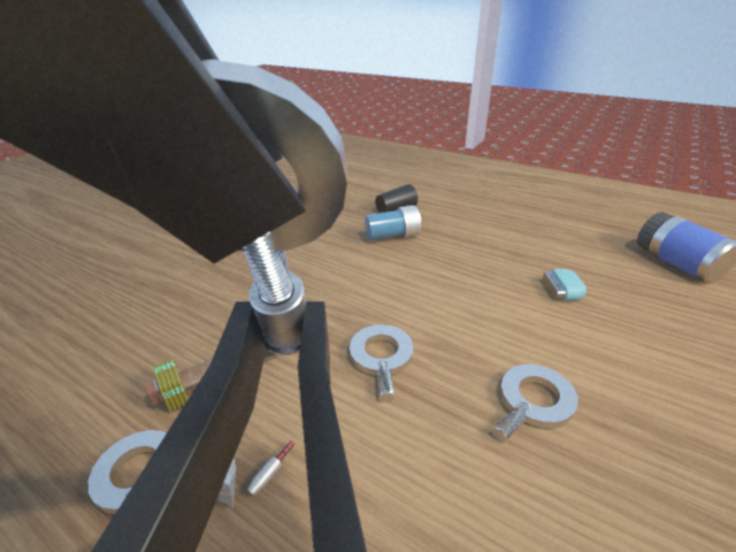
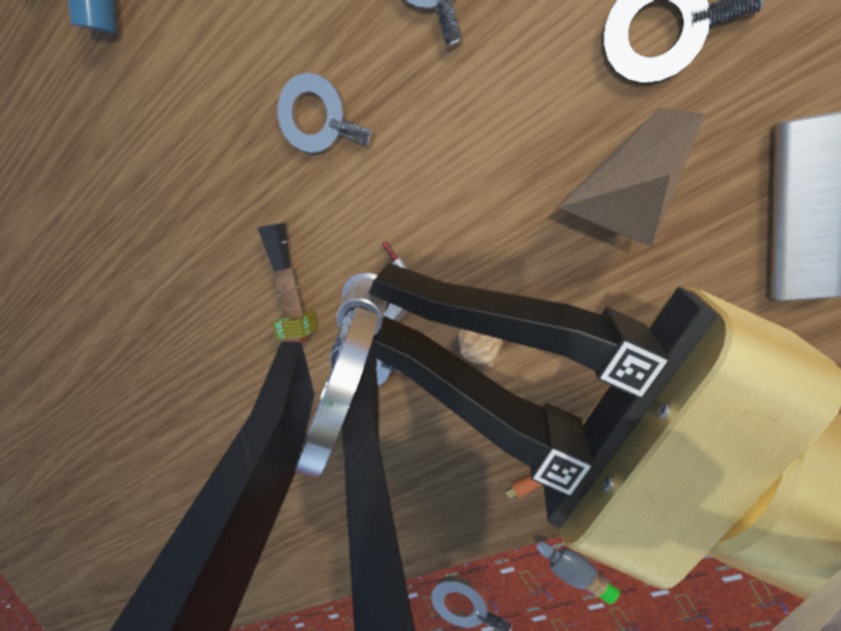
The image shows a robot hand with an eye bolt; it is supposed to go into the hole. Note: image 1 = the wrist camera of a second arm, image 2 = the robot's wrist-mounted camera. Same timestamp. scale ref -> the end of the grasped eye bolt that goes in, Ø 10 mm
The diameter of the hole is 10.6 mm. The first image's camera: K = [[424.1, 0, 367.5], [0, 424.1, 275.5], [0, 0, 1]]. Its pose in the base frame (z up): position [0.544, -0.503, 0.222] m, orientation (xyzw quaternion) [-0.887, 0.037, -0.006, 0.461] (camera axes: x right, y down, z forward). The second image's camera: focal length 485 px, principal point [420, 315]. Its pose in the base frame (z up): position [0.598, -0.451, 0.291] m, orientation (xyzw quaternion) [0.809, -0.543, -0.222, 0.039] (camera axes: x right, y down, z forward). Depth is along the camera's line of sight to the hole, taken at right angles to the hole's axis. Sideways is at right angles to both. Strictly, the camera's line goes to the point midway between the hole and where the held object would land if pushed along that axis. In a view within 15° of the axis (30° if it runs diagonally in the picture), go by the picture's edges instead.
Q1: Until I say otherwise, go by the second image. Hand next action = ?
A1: It's lined up and straight, so guide it straight in.
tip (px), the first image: [276, 290]
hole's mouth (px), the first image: [276, 290]
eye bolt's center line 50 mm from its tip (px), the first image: [231, 144]
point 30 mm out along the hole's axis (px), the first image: [254, 217]
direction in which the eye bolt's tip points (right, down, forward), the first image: [0.00, 0.60, 0.80]
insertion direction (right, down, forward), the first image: [0.00, 0.60, 0.80]
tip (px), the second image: [358, 320]
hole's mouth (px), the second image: [359, 320]
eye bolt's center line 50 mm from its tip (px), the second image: [331, 405]
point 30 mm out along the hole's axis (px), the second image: [344, 364]
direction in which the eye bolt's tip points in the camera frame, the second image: [0.02, -0.42, 0.91]
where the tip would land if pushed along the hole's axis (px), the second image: [359, 320]
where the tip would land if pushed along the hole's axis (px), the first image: [276, 290]
